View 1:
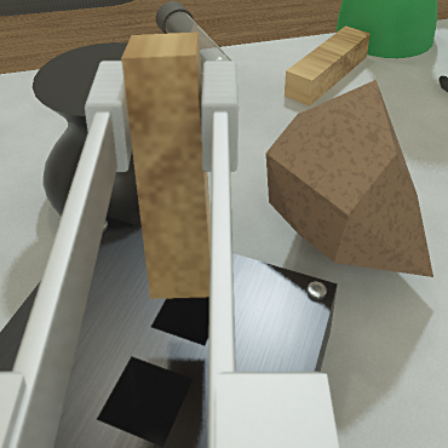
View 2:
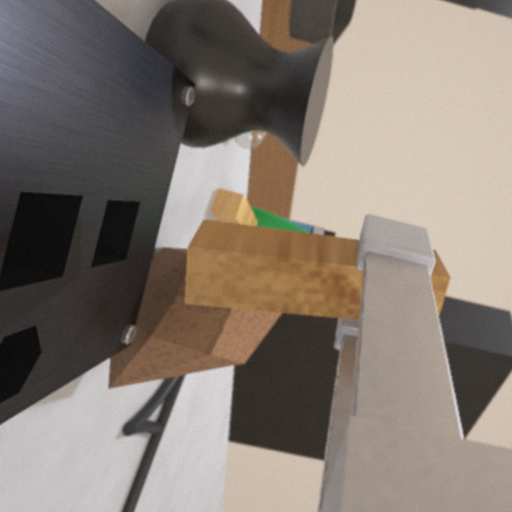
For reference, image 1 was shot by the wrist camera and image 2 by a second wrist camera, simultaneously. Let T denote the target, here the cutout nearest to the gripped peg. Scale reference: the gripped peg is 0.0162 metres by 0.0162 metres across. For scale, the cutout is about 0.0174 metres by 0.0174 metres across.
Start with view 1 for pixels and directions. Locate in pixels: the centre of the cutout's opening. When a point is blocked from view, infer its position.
[189, 312]

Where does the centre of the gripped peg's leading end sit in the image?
[183, 276]

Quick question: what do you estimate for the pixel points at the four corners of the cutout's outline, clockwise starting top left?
[175, 282], [226, 298], [204, 346], [150, 327]

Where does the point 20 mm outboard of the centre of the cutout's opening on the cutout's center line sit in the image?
[186, 267]

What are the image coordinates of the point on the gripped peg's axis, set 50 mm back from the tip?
[167, 110]

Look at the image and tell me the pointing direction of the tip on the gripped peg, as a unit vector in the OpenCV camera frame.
[0.05, 0.92, 0.39]

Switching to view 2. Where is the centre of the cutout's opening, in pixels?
[117, 232]

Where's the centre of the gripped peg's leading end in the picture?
[194, 259]

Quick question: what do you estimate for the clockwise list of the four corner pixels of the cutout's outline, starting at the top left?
[107, 199], [140, 201], [126, 259], [90, 267]

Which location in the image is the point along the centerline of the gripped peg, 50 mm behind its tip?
[379, 280]

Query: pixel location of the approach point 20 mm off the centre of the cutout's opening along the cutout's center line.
[191, 249]

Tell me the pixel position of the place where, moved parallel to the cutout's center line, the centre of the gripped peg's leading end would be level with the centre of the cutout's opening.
[104, 238]

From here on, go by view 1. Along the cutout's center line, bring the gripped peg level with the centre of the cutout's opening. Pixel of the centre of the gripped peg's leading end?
[186, 329]

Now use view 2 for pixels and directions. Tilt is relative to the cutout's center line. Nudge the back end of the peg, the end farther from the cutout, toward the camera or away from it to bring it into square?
Toward the camera

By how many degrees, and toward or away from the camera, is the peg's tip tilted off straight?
7 degrees, toward the camera.

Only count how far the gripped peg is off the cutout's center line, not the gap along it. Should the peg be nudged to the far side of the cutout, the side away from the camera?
Yes

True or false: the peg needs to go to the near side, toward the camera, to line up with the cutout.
False

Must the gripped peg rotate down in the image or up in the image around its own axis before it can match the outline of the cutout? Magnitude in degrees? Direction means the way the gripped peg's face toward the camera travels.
Up, 21 deg

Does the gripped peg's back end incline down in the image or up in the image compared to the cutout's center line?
Up

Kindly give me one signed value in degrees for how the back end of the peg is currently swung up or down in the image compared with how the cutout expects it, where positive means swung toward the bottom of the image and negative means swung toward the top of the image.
-7°

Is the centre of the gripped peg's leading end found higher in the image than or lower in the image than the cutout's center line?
Lower

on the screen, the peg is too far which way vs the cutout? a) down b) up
a
